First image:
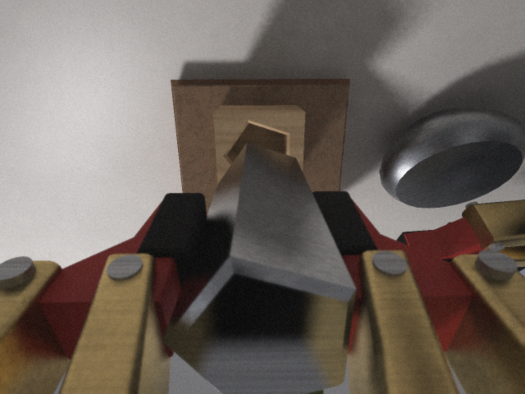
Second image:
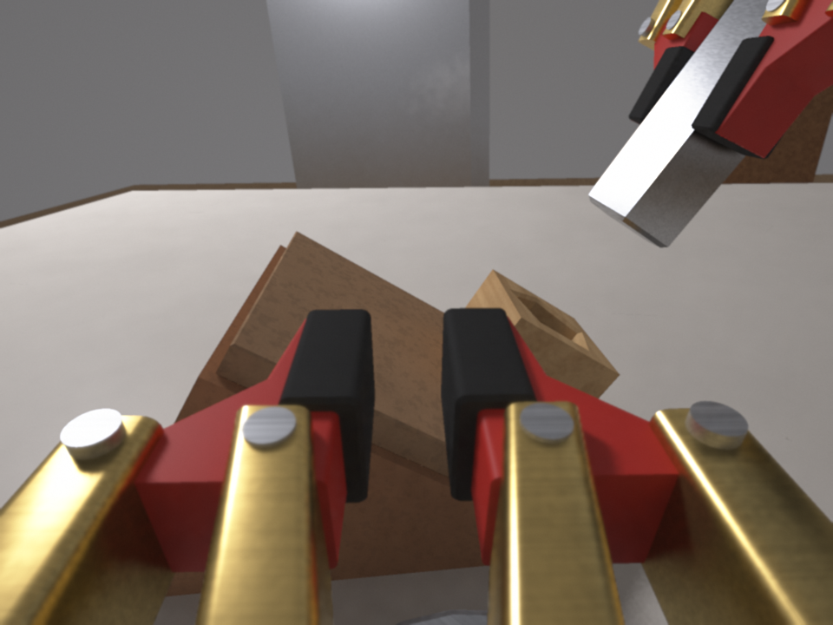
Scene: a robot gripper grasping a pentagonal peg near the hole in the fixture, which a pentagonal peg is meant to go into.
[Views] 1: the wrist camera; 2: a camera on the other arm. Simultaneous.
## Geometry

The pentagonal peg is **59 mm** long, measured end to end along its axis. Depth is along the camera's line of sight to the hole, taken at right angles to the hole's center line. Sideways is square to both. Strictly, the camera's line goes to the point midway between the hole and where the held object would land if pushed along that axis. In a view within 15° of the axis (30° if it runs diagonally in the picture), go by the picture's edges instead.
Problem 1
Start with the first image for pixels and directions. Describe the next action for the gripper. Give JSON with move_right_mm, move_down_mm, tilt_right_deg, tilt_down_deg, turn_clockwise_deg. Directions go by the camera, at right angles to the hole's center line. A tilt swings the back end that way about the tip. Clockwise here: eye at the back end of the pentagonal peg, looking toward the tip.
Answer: {"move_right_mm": 0.0, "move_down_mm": 0.0, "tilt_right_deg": 0, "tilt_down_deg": 0, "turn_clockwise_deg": 0}
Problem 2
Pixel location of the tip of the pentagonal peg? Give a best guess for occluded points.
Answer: (261, 181)
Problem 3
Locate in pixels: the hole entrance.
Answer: (259, 155)
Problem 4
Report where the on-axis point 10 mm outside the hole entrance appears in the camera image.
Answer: (260, 162)
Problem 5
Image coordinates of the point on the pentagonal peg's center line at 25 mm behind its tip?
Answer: (262, 218)
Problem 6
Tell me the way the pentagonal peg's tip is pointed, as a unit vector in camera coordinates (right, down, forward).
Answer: [-0.02, -0.37, 0.93]
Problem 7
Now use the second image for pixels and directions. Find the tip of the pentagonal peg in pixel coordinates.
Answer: (625, 225)
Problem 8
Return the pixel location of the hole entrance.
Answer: (551, 317)
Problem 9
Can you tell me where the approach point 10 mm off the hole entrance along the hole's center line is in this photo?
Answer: (574, 288)
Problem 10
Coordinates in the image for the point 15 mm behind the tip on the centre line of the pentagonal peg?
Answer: (666, 173)
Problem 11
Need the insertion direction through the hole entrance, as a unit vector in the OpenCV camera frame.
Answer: [-0.53, 0.78, 0.34]
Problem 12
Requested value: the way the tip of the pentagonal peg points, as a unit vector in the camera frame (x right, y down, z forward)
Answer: [-0.53, 0.78, 0.33]
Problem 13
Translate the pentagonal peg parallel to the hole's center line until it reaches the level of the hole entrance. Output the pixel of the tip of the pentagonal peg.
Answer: (551, 317)
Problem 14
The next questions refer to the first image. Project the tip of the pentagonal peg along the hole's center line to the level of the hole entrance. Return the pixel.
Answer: (259, 155)
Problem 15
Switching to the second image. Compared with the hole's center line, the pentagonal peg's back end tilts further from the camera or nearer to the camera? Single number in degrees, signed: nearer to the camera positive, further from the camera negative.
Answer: 0
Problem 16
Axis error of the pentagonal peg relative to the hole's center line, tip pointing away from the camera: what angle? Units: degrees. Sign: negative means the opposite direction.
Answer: 0
